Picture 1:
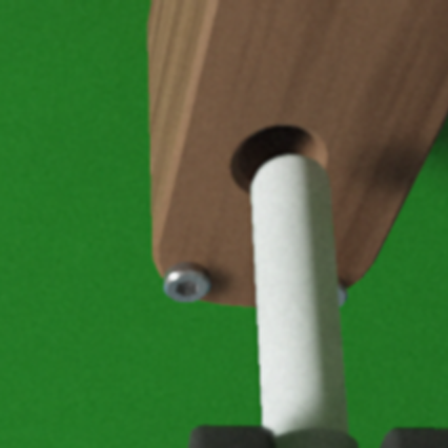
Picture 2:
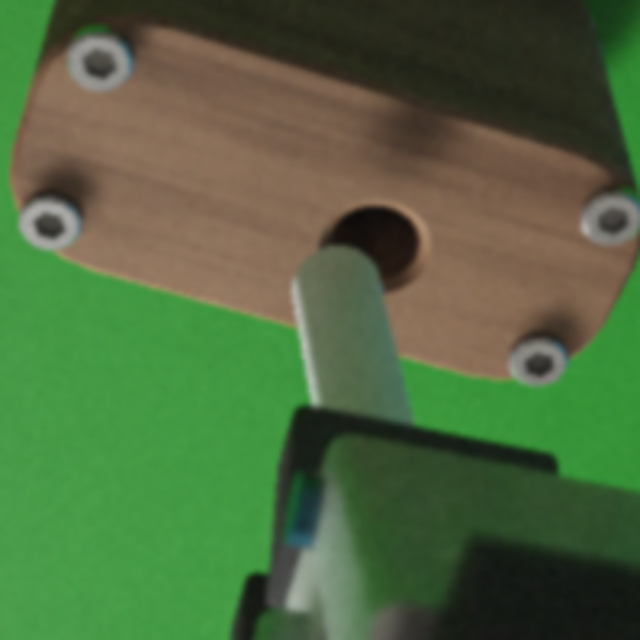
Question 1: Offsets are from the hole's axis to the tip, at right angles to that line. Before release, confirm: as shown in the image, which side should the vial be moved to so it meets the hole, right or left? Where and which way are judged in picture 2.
Right
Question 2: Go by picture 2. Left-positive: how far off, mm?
4 mm
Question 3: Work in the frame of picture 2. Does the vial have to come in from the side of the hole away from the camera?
No
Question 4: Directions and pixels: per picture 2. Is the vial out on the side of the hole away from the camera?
No
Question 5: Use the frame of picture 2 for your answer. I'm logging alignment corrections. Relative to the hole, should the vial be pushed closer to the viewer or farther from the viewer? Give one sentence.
It should be pushed farther from the viewer.
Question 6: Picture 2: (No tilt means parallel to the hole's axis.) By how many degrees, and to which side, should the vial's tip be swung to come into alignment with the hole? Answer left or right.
7 degrees, right
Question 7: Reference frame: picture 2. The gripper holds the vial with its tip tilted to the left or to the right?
The tip is tilted to the left.
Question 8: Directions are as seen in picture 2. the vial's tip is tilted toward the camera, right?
yes
